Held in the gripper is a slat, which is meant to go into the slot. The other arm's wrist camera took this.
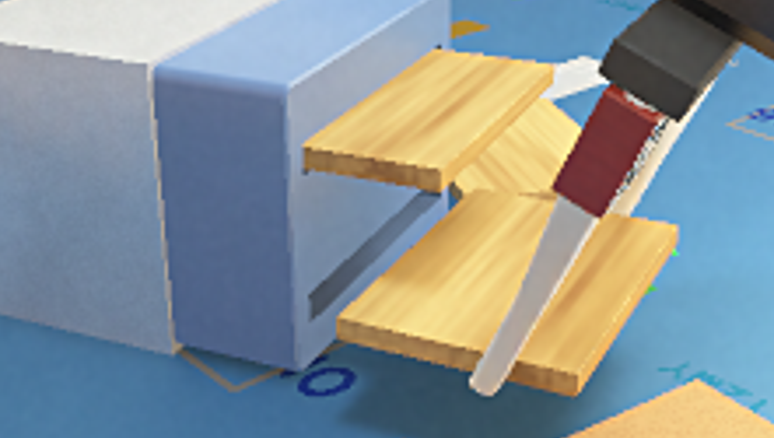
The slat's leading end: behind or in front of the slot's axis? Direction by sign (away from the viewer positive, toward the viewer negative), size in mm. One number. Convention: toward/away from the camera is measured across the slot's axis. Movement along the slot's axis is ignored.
-16

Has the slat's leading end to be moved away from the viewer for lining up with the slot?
yes

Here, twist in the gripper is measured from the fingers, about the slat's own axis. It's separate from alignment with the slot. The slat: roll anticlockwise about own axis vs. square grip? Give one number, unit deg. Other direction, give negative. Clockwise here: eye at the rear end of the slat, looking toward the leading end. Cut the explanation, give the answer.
0.0

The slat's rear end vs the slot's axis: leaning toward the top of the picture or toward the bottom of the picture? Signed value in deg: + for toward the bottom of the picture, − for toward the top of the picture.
1.0
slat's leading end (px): (412, 255)
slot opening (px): (381, 240)
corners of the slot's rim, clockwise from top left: (308, 294), (440, 172), (440, 197), (310, 323)
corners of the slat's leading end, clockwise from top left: (336, 316), (474, 186), (474, 205), (336, 338)
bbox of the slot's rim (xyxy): [308, 172, 440, 323]
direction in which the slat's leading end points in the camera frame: [-0.91, -0.17, 0.38]
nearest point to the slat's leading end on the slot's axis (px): (442, 252)
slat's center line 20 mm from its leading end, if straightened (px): (512, 275)
